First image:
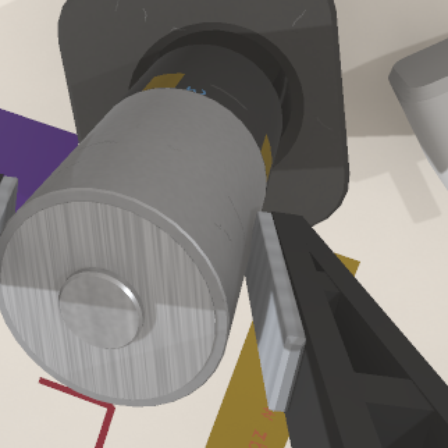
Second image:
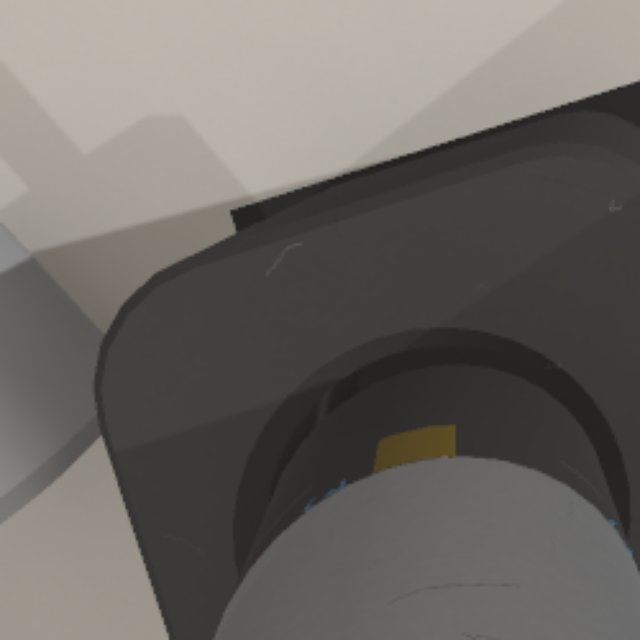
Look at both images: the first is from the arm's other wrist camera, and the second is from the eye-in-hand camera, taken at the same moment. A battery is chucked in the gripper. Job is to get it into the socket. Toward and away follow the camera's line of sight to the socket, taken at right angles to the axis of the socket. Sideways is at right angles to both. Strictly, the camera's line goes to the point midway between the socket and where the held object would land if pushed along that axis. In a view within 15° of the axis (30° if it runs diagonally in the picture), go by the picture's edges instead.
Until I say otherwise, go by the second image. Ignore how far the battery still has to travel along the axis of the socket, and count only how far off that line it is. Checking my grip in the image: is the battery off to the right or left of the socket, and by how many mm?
Right, 1 mm
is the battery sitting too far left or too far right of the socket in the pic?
too far right
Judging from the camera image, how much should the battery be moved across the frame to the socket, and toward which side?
1 mm toward the left
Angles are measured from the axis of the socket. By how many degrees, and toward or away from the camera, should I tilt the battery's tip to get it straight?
4 degrees, toward the camera.
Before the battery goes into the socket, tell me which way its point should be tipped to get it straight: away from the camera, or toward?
Toward
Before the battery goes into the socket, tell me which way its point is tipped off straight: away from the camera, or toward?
Away
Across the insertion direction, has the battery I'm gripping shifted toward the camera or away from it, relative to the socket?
It has shifted toward the camera.
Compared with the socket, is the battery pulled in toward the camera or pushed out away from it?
Pulled in
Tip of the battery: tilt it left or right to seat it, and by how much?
Right by 8°
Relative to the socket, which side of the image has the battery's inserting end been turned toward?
Left
